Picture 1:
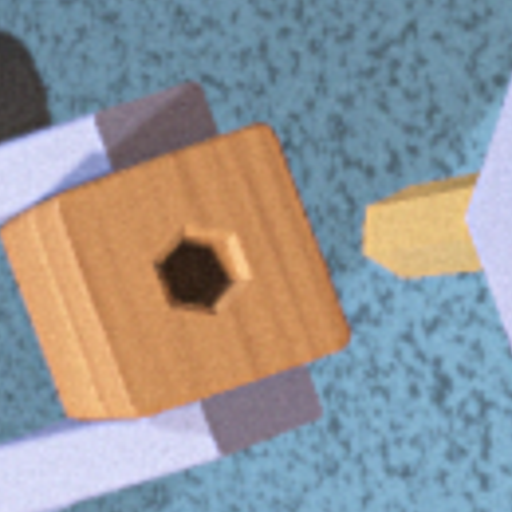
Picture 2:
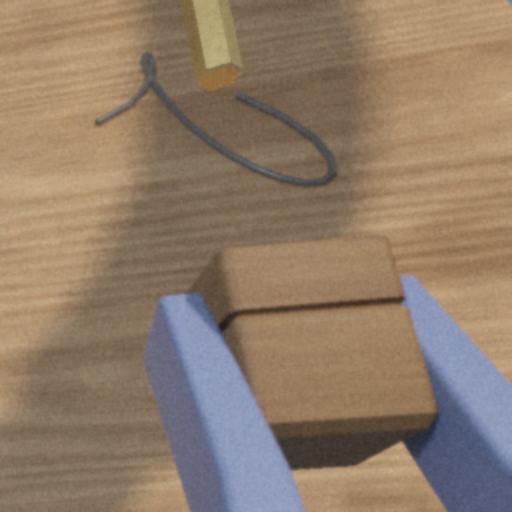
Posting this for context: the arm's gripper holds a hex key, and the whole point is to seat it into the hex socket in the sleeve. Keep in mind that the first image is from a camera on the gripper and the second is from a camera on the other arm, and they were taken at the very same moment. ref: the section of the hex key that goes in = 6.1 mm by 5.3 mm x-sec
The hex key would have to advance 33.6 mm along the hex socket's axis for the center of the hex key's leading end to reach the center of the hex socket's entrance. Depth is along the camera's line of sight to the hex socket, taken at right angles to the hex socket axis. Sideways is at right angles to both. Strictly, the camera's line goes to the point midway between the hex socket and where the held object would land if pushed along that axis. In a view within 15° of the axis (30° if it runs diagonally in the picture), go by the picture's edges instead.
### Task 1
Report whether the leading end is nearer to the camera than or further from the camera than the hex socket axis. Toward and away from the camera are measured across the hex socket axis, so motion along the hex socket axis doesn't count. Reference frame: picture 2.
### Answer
Further
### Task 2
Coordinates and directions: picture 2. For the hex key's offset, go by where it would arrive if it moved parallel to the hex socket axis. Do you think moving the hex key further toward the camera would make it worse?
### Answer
No
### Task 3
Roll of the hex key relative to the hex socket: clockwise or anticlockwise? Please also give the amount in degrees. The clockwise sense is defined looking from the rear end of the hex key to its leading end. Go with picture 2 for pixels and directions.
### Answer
Clockwise, 22.4°
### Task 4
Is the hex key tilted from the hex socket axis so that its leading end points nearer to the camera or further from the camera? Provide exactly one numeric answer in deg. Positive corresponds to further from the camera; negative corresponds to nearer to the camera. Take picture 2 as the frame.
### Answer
-2.0
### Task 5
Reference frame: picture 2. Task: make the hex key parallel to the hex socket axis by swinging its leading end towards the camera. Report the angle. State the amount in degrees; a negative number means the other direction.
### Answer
-2.0
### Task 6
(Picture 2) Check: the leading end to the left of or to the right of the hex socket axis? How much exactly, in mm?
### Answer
Left, 0.4 mm
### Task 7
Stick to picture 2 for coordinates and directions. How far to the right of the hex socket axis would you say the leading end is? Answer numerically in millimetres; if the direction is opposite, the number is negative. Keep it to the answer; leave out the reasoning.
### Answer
-0.4
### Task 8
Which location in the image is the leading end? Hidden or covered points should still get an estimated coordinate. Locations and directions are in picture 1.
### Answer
[403, 232]
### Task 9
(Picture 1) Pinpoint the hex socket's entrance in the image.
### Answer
[202, 270]
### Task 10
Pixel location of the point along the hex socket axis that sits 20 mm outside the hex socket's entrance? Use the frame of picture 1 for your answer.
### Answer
[279, 249]
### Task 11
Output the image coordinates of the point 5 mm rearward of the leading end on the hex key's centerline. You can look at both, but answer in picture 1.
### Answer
[435, 227]
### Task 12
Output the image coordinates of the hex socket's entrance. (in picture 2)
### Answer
[271, 276]
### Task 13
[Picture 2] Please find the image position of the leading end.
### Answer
[219, 78]
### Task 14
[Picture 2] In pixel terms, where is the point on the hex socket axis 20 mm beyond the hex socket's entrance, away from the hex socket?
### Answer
[239, 144]
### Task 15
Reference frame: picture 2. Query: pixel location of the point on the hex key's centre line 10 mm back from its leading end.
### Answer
[208, 23]
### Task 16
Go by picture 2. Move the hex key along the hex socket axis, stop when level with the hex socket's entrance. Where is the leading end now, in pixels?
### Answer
[270, 287]
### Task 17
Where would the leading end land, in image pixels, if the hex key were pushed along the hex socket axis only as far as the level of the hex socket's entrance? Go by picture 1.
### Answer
[251, 270]
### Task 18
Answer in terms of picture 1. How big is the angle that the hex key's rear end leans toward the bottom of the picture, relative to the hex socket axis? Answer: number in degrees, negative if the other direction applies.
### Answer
+2.0
